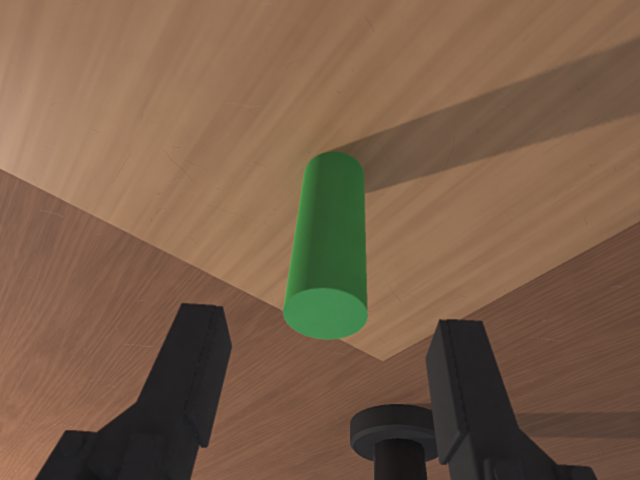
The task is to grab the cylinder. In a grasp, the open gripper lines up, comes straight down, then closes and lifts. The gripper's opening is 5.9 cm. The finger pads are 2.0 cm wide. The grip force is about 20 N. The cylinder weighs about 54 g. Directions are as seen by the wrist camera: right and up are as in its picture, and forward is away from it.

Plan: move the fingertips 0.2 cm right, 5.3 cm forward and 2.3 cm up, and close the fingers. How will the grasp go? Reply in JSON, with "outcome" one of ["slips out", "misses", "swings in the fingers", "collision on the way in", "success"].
{"outcome": "success"}

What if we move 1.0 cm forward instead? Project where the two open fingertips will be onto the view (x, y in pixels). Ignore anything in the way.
(235, 320) and (422, 331)

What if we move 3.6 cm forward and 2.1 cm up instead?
(249, 250) and (405, 259)

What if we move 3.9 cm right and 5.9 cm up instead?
(360, 124) and (565, 133)
